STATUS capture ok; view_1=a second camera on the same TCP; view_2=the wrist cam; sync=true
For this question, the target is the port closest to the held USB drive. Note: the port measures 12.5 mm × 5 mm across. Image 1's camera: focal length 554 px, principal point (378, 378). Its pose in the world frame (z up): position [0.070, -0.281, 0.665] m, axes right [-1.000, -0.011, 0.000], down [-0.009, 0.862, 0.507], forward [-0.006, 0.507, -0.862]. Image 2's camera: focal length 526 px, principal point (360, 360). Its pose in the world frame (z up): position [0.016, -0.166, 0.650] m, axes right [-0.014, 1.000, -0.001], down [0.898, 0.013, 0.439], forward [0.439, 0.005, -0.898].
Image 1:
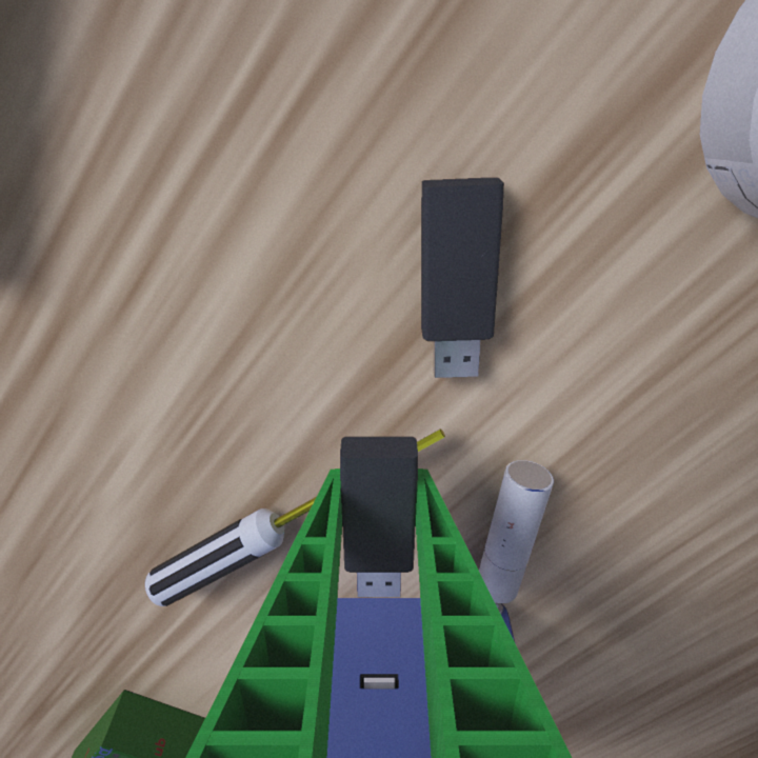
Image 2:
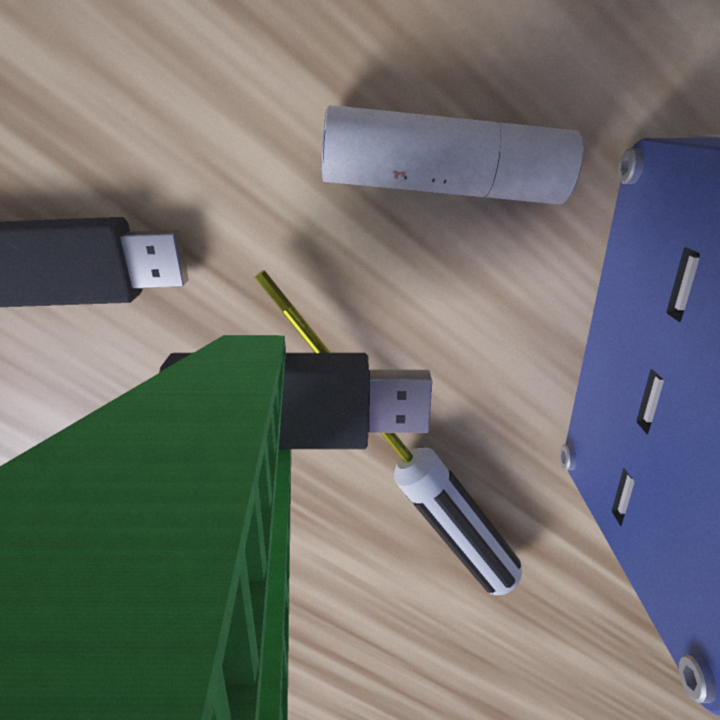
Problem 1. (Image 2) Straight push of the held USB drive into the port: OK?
Yes. It's lined up and straight, so push it straight in.
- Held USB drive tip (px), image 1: (378, 590)
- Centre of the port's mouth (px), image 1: (379, 681)
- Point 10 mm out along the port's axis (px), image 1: (379, 662)
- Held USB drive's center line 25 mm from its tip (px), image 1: (378, 525)
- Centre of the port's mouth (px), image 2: (649, 401)
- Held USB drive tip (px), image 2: (429, 401)
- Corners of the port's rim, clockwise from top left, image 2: (650, 367), (664, 379), (647, 435), (635, 421)
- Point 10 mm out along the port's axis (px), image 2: (598, 401)
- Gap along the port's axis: 43.1 mm
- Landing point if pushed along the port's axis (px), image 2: (649, 402)
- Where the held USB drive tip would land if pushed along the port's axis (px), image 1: (379, 681)
